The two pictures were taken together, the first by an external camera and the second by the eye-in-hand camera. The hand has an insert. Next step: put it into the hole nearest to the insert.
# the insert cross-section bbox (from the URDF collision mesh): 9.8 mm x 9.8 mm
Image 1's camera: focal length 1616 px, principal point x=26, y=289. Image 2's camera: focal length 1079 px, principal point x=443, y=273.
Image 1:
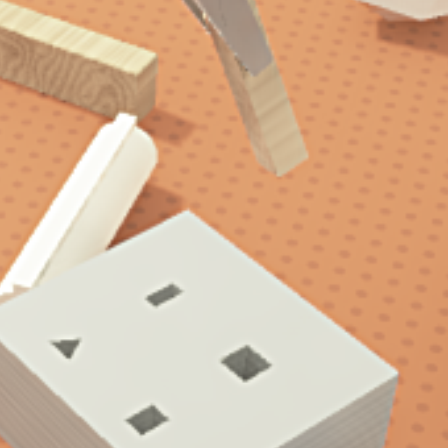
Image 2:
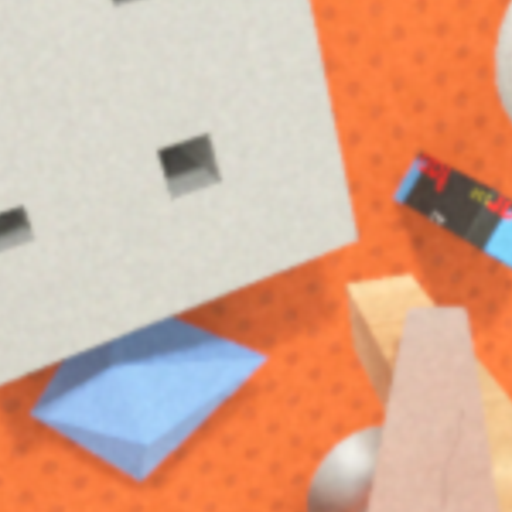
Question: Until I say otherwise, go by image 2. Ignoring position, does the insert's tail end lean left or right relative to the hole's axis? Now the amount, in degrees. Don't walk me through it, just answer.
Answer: Left, 18°

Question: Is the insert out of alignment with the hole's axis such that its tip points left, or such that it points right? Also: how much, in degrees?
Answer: Right, 18°

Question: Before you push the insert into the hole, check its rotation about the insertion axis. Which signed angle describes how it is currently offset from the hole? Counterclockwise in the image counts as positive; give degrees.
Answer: -8°

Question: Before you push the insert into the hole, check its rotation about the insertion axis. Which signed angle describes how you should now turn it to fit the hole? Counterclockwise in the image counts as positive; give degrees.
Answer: +8°

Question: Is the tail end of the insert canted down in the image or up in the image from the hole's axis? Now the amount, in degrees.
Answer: Up, 10°

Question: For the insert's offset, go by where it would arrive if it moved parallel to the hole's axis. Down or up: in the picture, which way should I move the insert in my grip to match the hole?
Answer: up

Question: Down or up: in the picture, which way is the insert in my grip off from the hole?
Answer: down

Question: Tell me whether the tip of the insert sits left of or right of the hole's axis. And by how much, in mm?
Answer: Right, 2.8 mm

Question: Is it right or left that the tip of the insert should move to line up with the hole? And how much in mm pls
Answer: Left, 2.8 mm
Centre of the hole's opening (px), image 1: x=246, y=363
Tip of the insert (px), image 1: x=283, y=160
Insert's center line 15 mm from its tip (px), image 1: x=267, y=117
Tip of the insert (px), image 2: x=381, y=310
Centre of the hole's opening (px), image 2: x=190, y=166
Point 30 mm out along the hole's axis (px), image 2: x=247, y=211
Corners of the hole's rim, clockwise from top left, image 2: x=157, y=150, x=209, y=132, x=222, y=182, x=171, y=200
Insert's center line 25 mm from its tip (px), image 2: x=414, y=363
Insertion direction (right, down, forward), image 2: [-0.53, -0.35, 0.77]
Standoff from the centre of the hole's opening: 74.8 mm
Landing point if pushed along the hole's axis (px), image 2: x=204, y=172
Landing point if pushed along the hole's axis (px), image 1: x=257, y=363

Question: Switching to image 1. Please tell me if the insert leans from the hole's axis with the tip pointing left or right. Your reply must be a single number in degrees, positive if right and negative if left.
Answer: 21

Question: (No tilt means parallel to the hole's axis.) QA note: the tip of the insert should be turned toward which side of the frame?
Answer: Left
